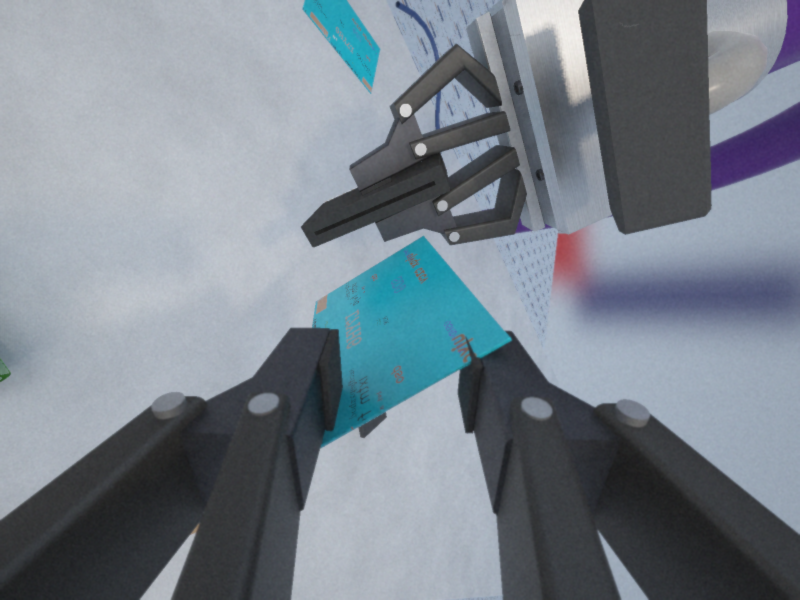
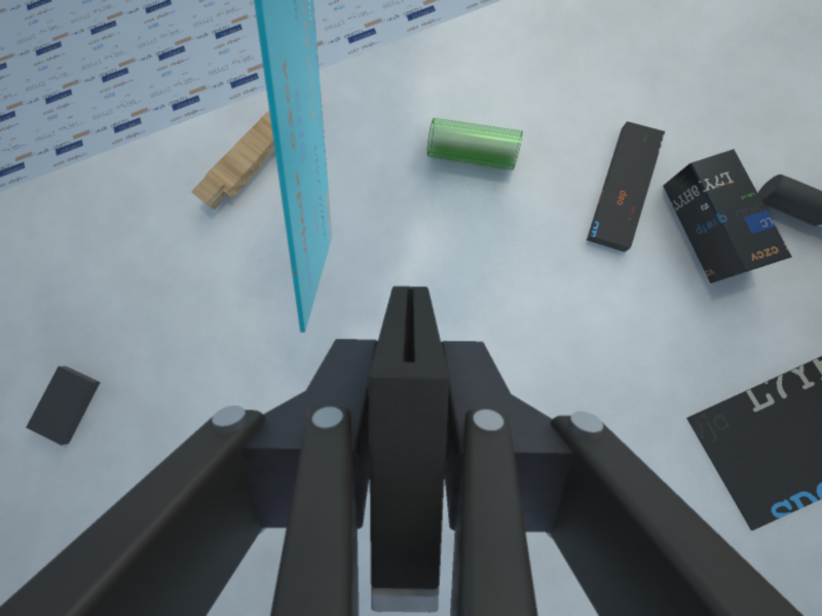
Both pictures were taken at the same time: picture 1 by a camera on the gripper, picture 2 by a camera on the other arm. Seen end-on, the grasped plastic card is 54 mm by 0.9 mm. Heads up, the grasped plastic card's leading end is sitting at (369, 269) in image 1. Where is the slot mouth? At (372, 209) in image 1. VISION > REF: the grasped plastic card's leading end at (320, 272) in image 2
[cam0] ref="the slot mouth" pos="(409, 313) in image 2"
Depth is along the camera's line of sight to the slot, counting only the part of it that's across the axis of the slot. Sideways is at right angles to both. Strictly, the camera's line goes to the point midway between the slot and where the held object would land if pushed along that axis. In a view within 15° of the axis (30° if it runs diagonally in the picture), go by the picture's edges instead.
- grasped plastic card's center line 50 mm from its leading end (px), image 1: (381, 324)
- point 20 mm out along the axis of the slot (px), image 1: (364, 225)
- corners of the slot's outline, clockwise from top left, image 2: (407, 289), (413, 289), (415, 360), (402, 360)
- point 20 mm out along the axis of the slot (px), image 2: (411, 217)
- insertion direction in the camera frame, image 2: [-0.02, 0.97, 0.24]
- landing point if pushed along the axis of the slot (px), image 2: (321, 300)
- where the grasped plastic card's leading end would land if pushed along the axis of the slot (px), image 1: (371, 262)
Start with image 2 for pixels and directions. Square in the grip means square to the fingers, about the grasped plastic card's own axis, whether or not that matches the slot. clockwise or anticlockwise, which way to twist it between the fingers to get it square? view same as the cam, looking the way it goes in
clockwise
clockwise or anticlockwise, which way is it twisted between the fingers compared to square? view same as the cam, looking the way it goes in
anticlockwise
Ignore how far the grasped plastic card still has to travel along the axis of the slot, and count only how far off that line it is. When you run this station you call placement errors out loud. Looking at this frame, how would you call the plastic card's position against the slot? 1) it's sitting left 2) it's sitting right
1
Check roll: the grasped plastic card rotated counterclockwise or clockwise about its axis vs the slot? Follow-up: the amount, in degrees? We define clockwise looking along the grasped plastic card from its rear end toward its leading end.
counterclockwise, 6°
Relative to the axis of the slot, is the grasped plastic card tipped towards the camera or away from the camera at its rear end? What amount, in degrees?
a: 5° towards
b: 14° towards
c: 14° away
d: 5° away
b
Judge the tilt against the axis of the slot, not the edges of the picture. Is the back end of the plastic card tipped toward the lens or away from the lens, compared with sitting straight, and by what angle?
Toward the lens, 14°
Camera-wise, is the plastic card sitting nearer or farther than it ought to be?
farther
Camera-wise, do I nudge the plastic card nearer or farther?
nearer
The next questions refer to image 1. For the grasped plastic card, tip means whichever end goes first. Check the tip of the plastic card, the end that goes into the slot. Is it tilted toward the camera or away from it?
Away from it
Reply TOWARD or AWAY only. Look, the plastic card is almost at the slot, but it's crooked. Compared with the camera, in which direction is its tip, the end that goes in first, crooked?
AWAY
